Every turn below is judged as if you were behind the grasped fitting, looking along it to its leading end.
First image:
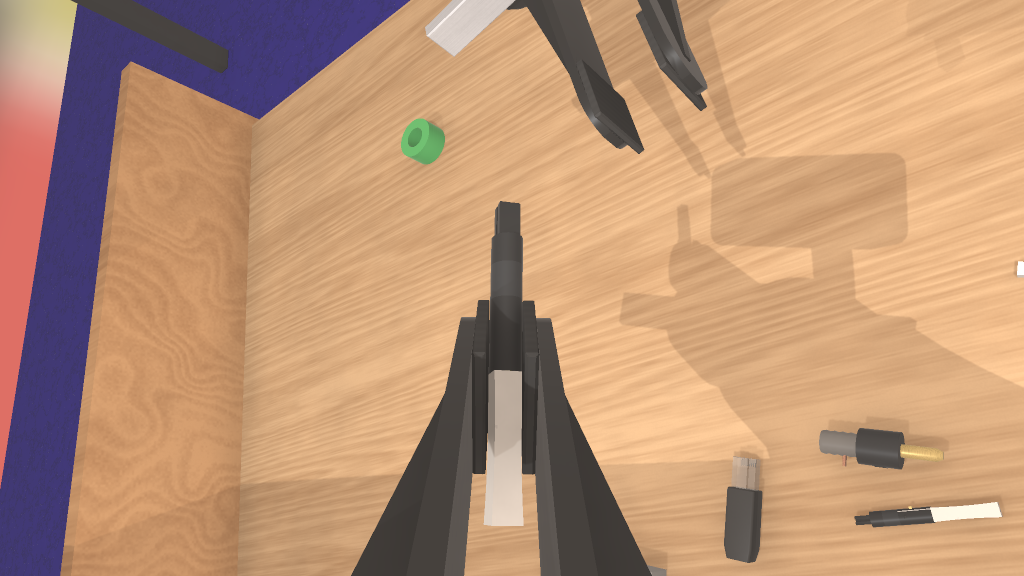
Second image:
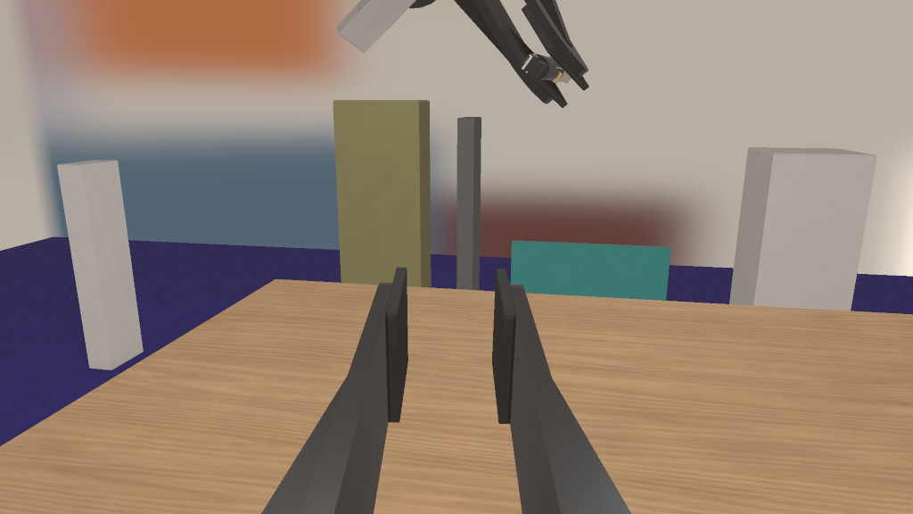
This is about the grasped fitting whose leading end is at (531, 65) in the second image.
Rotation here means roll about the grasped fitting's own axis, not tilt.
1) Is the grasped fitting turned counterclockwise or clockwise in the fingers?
clockwise
